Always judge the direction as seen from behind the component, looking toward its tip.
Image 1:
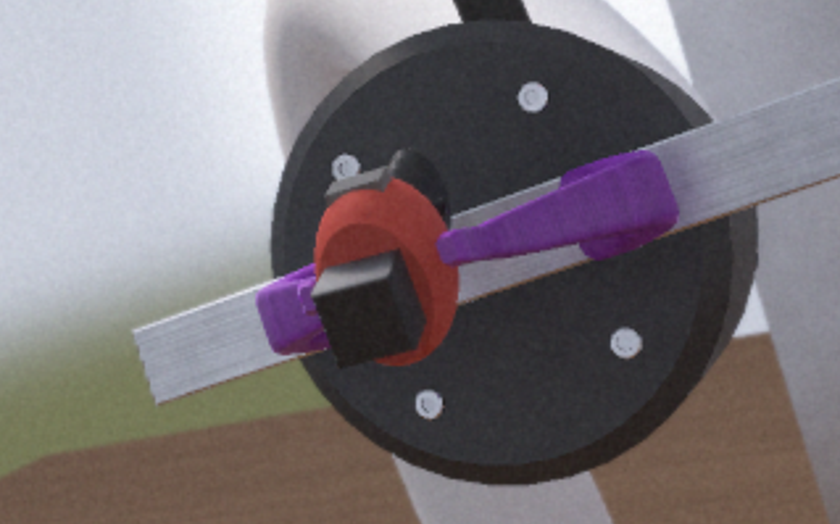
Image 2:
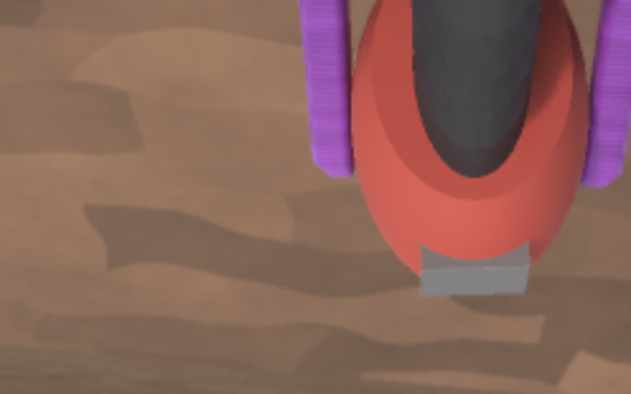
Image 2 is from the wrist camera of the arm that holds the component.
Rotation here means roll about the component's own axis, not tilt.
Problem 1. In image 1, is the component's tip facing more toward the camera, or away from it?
Toward
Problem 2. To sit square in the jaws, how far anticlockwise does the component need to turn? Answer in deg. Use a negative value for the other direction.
-4
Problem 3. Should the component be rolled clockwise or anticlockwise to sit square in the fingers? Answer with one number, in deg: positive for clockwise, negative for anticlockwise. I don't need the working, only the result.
+4
